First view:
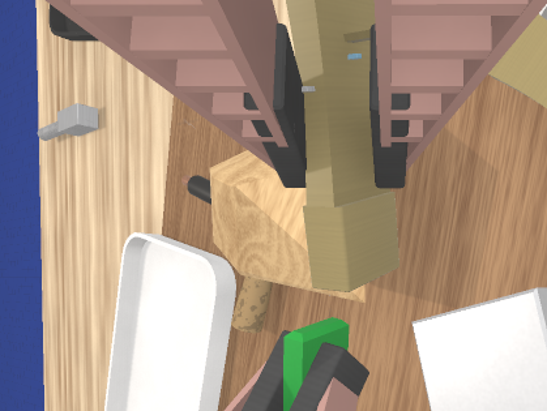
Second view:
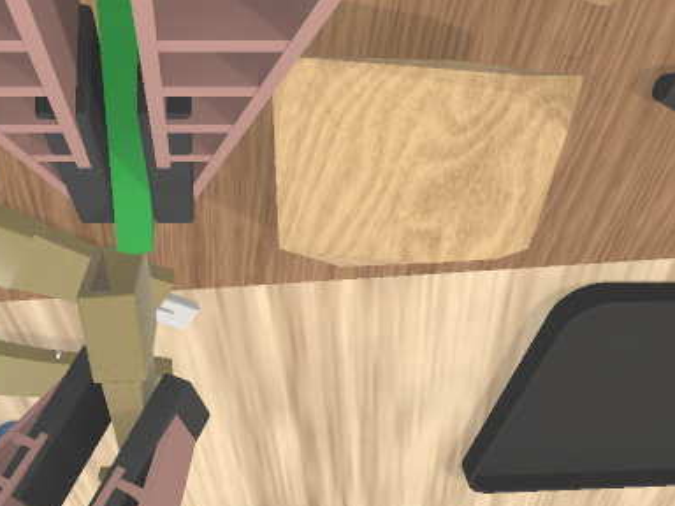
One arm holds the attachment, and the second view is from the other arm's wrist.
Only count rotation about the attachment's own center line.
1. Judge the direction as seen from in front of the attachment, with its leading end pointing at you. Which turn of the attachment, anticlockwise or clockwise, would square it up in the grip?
Clockwise
